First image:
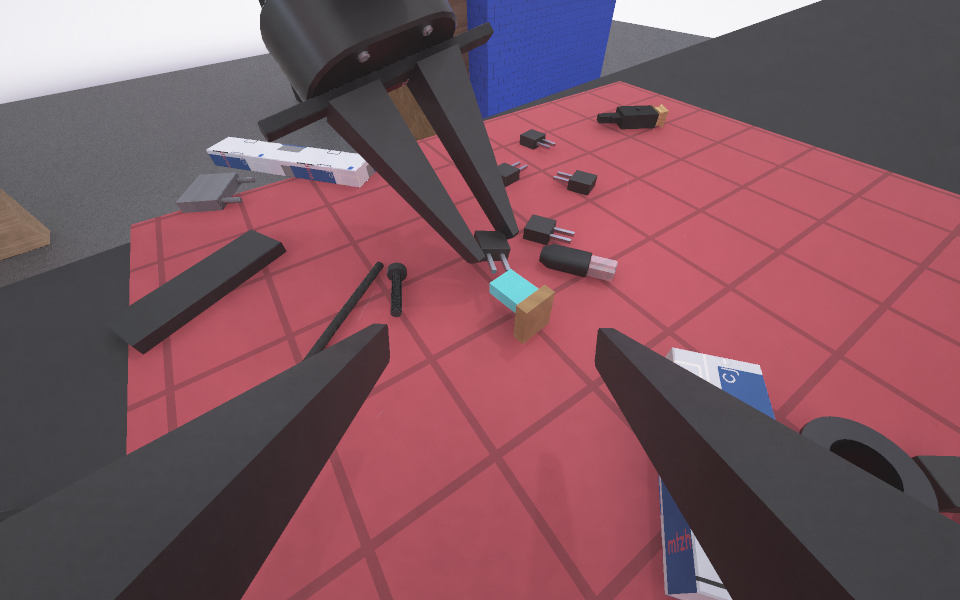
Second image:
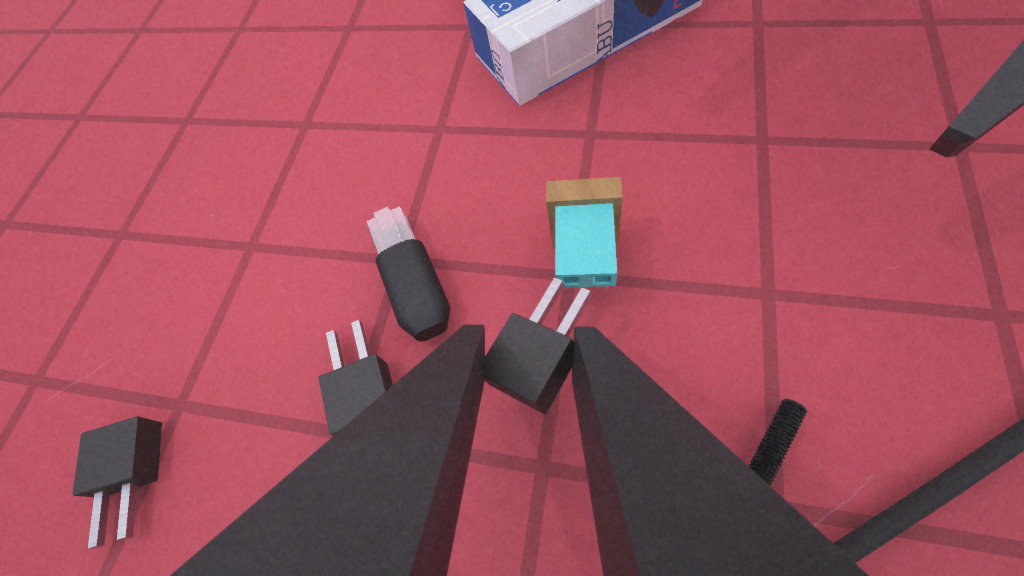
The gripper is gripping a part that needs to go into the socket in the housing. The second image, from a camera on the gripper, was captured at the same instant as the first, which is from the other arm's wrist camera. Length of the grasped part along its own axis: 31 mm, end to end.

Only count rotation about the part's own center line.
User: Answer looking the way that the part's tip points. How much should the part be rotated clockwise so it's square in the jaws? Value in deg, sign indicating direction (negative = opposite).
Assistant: 20.1
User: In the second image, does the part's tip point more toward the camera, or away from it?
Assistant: away
